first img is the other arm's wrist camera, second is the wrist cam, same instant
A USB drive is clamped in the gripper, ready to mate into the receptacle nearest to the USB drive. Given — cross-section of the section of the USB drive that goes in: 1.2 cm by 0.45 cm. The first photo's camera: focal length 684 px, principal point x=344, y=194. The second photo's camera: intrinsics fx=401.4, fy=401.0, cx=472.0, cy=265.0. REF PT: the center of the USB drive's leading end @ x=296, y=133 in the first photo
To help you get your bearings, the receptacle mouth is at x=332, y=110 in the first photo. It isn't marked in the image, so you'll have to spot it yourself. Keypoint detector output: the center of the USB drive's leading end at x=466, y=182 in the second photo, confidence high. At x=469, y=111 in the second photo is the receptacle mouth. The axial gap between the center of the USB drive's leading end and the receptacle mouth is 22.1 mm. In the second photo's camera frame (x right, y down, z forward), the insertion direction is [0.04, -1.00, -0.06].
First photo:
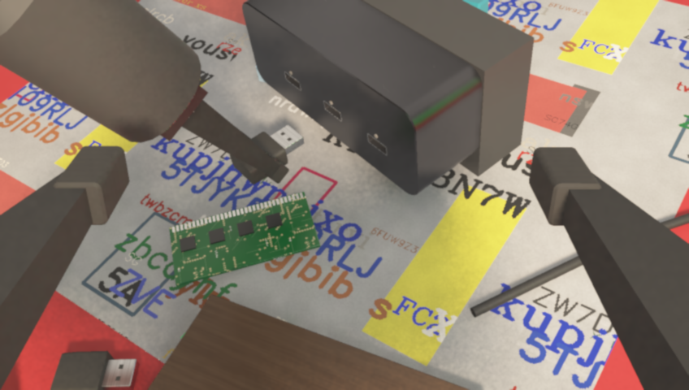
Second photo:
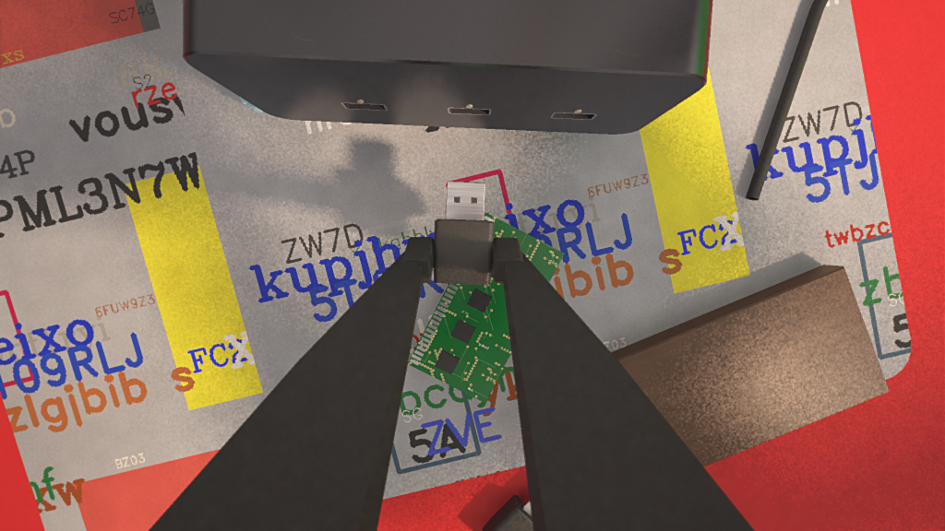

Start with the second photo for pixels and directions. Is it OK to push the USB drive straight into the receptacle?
Yes. It's lined up and straight, so guide it straight in.
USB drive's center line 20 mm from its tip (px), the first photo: x=262, y=155
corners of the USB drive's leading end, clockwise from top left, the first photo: x=288, y=124, x=303, y=136, x=304, y=143, x=289, y=131
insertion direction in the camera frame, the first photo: [0.77, -0.53, 0.36]
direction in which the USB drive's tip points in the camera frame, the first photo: [0.77, -0.53, 0.36]
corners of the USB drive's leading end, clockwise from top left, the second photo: x=447, y=180, x=485, y=182, x=485, y=184, x=447, y=182
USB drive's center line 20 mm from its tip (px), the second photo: x=463, y=245
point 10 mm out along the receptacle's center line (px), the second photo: x=468, y=143
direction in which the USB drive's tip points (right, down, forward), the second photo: [0.04, -1.00, -0.06]
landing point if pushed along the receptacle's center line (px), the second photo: x=469, y=111
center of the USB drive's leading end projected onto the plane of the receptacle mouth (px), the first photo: x=332, y=110
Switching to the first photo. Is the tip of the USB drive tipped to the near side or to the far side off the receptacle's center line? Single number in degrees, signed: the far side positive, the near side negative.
0.0
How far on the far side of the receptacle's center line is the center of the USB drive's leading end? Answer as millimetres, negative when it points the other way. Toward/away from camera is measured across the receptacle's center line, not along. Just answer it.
0.0
